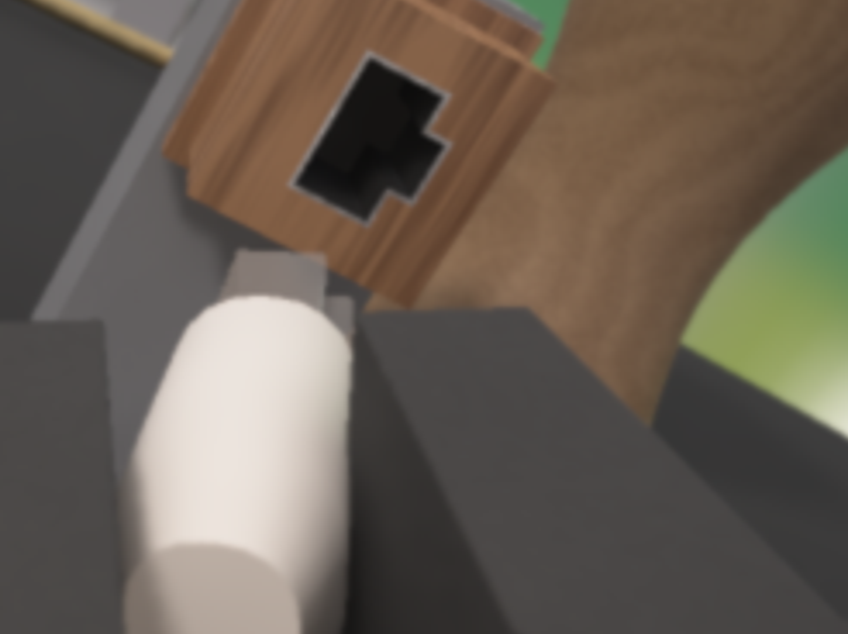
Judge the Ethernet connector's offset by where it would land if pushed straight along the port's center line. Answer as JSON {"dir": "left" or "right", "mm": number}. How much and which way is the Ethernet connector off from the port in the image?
{"dir": "left", "mm": 10.2}
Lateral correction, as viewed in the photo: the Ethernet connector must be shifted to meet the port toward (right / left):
Right
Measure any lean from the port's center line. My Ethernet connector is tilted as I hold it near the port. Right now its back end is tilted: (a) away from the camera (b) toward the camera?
b
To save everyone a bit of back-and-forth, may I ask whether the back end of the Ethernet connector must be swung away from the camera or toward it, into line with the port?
Away
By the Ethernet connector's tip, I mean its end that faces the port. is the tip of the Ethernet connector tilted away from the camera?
yes
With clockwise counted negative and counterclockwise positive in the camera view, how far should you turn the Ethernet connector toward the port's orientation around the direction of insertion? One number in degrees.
-28°
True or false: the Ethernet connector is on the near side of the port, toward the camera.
False
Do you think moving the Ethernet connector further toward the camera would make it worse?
No
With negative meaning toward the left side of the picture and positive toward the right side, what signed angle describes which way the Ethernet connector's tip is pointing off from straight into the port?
+6°
